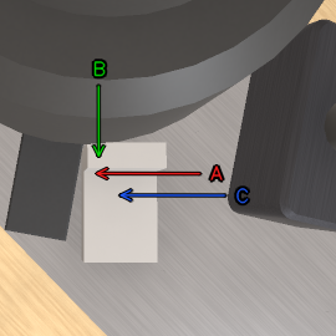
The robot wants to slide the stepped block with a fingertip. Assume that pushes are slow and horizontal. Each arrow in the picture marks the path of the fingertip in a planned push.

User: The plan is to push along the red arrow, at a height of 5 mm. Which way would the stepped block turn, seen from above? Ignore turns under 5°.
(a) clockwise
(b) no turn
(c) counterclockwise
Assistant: c
